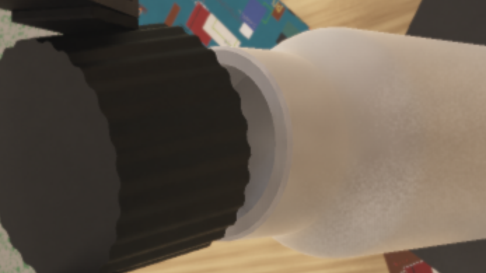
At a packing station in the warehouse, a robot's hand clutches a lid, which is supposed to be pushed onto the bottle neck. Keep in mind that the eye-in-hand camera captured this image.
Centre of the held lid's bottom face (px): (169, 138)
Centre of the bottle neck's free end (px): (213, 143)
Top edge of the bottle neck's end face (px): (213, 49)
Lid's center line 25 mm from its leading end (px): (62, 161)
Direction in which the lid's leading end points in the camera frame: [0.77, -0.17, 0.61]
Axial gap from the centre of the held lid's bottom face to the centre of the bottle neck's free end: 13.2 mm
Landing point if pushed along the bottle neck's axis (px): (216, 138)
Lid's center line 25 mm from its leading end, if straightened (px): (67, 138)
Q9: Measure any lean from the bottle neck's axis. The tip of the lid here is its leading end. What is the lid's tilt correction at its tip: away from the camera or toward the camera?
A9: The tip needs 4° away from the camera.
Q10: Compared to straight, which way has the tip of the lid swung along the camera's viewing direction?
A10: Toward the camera
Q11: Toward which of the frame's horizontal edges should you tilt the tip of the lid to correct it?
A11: Toward the bottom edge
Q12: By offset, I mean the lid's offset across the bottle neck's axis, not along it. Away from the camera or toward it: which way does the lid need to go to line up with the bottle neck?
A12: away
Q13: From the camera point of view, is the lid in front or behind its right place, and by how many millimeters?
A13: In front, 0.8 mm
